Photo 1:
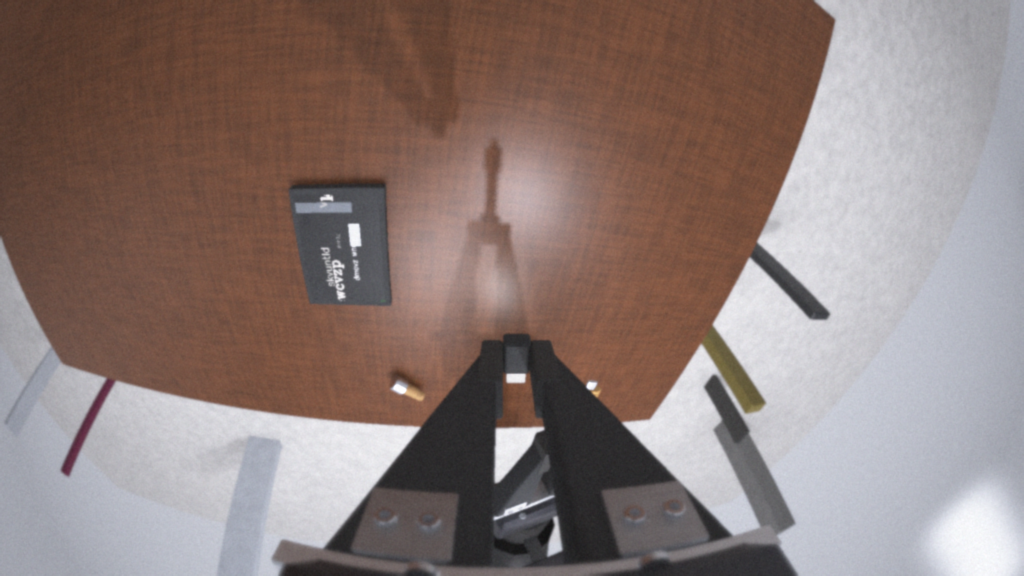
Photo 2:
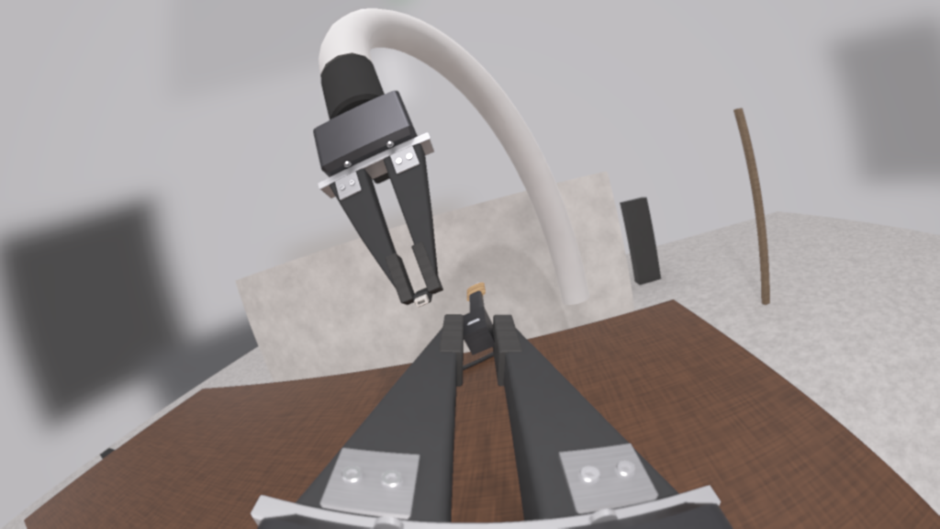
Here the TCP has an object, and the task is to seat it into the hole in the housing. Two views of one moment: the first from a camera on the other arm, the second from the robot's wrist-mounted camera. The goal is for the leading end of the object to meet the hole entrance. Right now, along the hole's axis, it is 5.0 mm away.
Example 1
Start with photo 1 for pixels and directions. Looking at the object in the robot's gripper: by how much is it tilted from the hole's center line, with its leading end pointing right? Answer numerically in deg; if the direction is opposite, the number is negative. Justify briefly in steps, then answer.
Leading end at x=592, y=381
10 mm back along its center line: x=587, y=393
If it were straight, that would be at x=589, y=395
The difference has a component of 2.3 px left
At about 2.12 px/mm, that's 2.3 / 2.12 = 1.1 mm
Its tail end leans asin(1.1 / 10) = 6° that way, so its leading end points right
Answer: 6

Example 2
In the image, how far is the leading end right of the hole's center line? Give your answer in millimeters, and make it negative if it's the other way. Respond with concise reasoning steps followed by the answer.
Leading end at x=592, y=381, hole at x=515, y=378
Gap along the axis ≈ 5.0 mm
Pushed straight in, it lands at x=594, y=374
Its miss has a component of 77.8 px right
Scale that way ≈ 2.31 px/mm
Offset = 77.8 / 2.31 = 33.7 mm
Answer: 33.7

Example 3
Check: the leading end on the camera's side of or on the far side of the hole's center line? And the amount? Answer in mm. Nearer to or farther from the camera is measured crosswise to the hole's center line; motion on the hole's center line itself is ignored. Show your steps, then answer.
Photo 1: leading end at x=592, y=381, hole at x=515, y=378
Photo 2: leading end at x=475, y=284, hole at x=421, y=302
Let g be the gap along the axis, d the offset away from photo 1's camera, and s the offset to the right in photo 1
s ≈ 33.6 mm
In photo 1 it looks 0.7 mm out along the axis: 0.65 g - 0.75 d + 0.12 s = 0.7
In photo 2 it looks -20.7 mm out along the axis: 0.25 g + 0.55 d - 0.8 s = -20.7
Solving: g = 5.1 mm, d = 8.9 mm
Answer: 8.9 mm to the far side
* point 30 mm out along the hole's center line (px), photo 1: x=514, y=418
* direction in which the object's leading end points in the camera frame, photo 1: [0.11, -0.75, -0.66]
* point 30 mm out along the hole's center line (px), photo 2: x=416, y=315
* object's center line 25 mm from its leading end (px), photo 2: x=476, y=299
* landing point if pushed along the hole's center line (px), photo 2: x=474, y=282

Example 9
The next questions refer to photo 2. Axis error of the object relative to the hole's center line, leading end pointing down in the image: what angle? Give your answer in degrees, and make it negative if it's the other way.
-7
